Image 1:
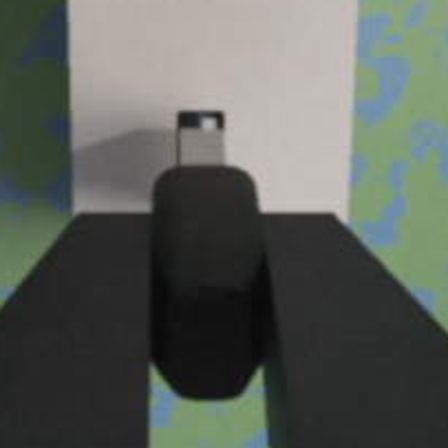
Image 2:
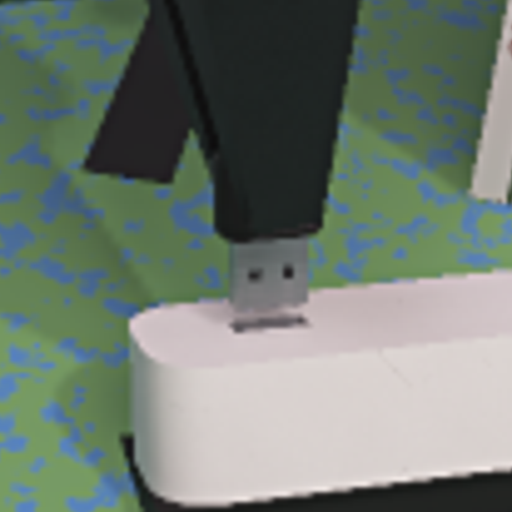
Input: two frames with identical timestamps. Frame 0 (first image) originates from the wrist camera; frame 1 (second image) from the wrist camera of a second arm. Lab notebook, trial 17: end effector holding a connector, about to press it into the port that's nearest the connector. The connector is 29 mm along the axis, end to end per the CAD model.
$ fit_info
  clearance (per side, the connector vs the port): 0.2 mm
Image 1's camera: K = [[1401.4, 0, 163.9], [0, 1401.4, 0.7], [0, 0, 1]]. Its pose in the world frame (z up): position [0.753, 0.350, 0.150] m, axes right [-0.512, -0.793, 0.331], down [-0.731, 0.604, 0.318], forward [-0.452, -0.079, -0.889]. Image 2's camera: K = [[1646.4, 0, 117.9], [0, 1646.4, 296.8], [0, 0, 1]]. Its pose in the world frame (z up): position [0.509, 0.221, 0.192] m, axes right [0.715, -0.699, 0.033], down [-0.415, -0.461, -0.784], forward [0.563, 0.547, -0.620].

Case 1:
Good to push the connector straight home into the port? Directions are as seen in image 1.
Yes. It's lined up and straight, so slide it straight in.

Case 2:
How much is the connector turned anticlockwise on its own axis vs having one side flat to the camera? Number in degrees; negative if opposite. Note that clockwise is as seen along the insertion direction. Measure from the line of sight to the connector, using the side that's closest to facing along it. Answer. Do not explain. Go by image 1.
-3

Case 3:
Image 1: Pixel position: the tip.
(200, 181)

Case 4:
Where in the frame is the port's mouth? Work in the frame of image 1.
(200, 164)

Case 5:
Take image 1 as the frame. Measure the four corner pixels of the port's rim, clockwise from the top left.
(176, 109), (224, 109), (223, 217), (176, 217)

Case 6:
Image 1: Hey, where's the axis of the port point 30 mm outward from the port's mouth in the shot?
(208, 322)

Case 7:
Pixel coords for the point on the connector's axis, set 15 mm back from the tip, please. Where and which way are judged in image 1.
(204, 255)

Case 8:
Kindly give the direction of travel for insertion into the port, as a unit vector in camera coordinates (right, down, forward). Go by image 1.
[0.00, -0.34, 0.94]

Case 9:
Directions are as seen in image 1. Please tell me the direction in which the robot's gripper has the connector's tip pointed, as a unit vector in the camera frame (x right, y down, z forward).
[0.00, -0.34, 0.94]

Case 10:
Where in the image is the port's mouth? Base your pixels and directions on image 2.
(269, 323)

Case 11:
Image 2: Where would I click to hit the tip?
(268, 303)

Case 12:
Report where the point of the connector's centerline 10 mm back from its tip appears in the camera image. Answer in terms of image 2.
(267, 243)

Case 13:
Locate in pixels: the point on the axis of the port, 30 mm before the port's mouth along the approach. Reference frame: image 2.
(268, 141)

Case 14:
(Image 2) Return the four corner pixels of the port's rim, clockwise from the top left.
(227, 322), (302, 314), (311, 325), (235, 333)

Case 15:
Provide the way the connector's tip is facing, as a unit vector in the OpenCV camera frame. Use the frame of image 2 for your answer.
[0.04, 0.94, 0.33]

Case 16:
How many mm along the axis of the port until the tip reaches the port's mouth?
3.5 mm

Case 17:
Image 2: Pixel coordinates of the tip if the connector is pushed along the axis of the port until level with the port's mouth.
(268, 323)

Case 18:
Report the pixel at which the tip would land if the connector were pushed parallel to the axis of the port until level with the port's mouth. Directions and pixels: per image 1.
(200, 166)
